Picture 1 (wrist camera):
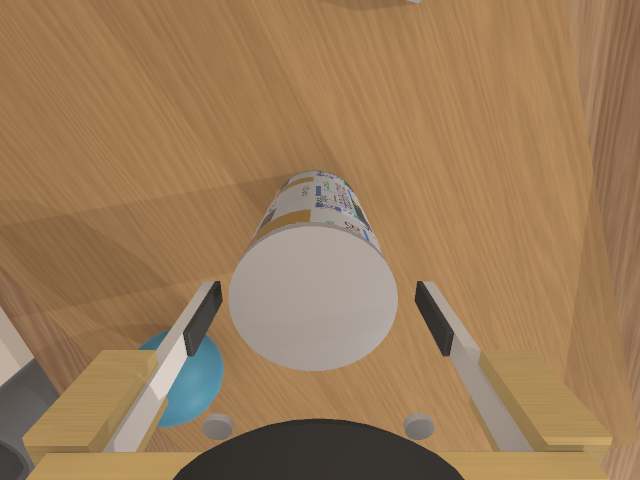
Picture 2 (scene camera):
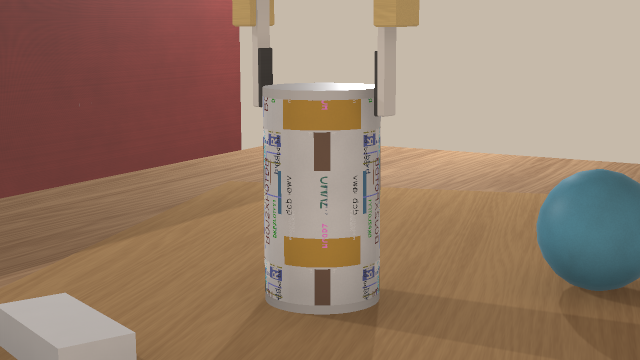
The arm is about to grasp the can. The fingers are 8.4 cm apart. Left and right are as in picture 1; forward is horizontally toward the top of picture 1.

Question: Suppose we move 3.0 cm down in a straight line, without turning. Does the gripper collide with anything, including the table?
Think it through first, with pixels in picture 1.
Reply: Path of the gripper's tip: [318, 290] to [318, 260]
Height above the table: 10.8 cm to 7.8 cm
Nothing is in the way.
Answer: No
